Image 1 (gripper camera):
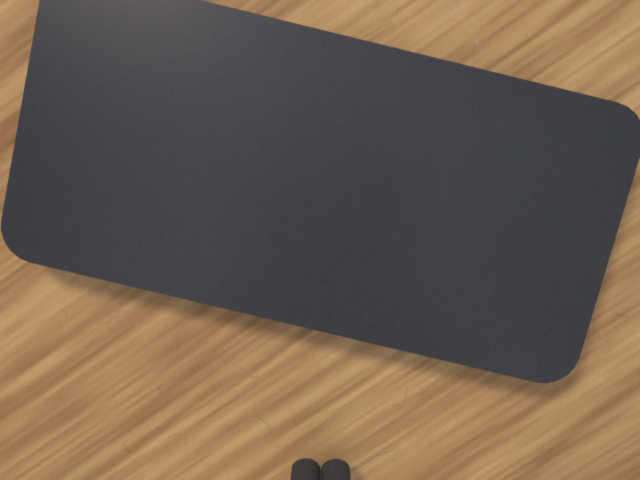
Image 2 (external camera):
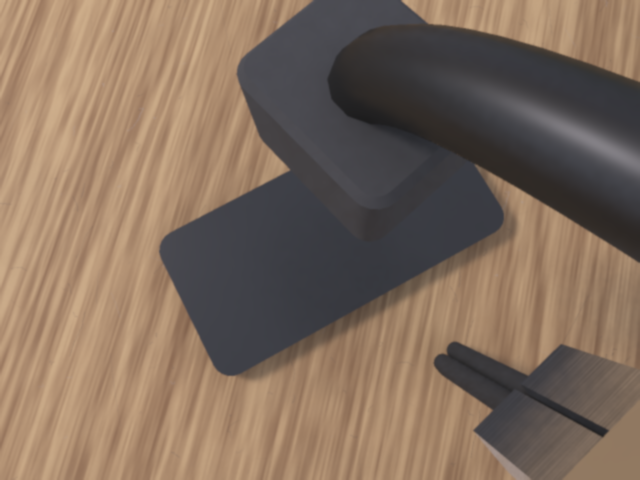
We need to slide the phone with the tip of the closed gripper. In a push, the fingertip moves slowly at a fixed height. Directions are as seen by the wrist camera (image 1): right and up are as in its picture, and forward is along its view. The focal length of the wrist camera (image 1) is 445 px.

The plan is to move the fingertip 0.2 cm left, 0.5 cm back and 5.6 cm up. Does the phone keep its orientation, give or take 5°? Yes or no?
Yes
